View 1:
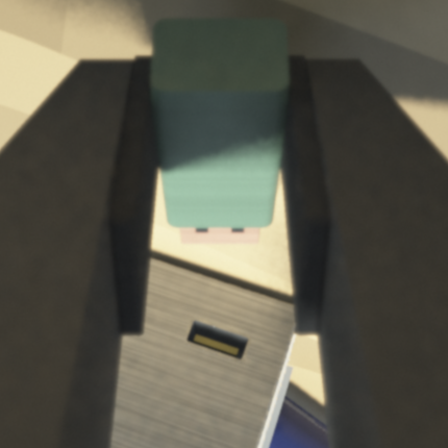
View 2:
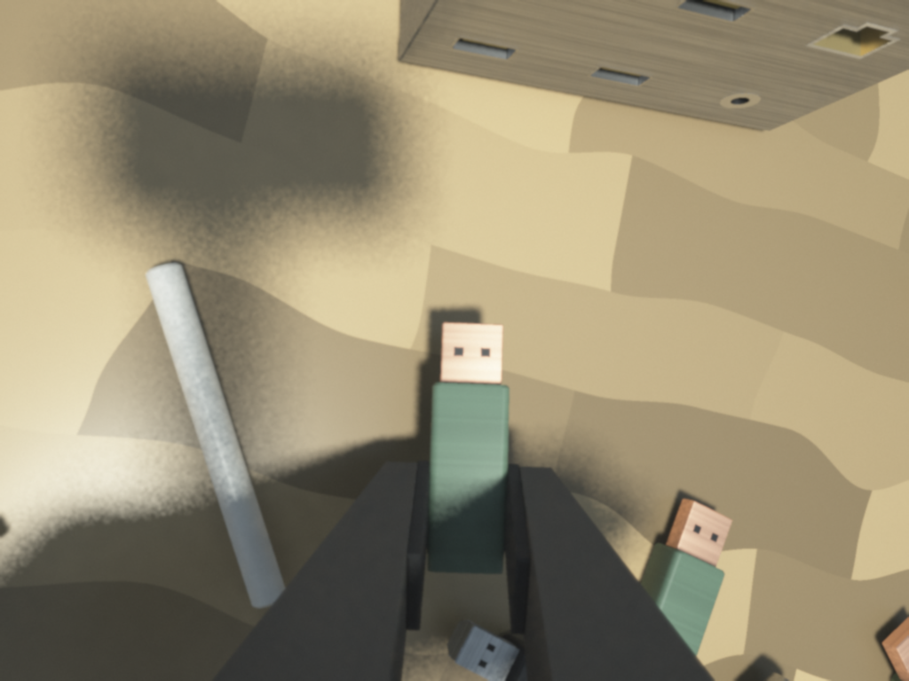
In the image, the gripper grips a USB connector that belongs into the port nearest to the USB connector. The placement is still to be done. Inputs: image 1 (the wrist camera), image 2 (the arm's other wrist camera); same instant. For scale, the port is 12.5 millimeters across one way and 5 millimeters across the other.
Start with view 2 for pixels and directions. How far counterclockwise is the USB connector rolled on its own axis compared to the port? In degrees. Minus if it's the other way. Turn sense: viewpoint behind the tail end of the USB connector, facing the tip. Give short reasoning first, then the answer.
Across its tip, its midline runs from (442,323) to (502,325)
Matched to the port, that would run from (444,322) to (500,326)
So it's rolled about 19° counterclockwise
So: 19
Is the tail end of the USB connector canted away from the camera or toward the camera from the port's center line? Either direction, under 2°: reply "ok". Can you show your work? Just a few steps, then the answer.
Tip at (472,324)
30 mm back along its center line: (467,475)
If it were straight, that would be at (466,475)
The difference has a component of 0.2 px toward the camera
At about 0.57 px/mm, that's 0.2 / 0.57 = 0.4 mm
Its tail end leans asin(0.4 / 30) = 1° that way, so its tip points away from the camera
So: ok
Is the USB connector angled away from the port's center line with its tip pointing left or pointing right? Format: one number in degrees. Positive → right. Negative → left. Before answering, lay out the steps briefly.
Tip at (472,324)
30 mm back along its center line: (467,475)
If it were straight, that would be at (466,475)
The difference has a component of 1.1 px right
At about 5.07 px/mm, that's 1.1 / 5.07 = 0.2 mm
Its tail end leans asin(0.2 / 30) = 0° that way
So: 0
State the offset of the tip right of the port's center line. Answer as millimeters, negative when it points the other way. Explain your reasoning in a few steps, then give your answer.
Tip at (472,324), port at (484,48)
Gap along the axis ≈ 57.1 mm
Pushed straight in, it lands at (483,48)
Its miss has a component of 0.4 px left
Scale that way ≈ 4.86 px/mm
Offset = 0.4 / 4.86 = 0.1 mm
So: -0.1
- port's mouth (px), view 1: (217,339)
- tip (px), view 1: (219,231)
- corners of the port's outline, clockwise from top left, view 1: (193,319), (249,338), (241,360), (185,341)
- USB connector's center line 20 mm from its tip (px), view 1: (219,172)
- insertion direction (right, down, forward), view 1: [-0.01, 0.48, 0.88]
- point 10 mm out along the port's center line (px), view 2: (482,96)
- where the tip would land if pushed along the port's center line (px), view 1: (217,339)
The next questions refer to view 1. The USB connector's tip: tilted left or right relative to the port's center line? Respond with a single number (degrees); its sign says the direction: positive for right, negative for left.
0
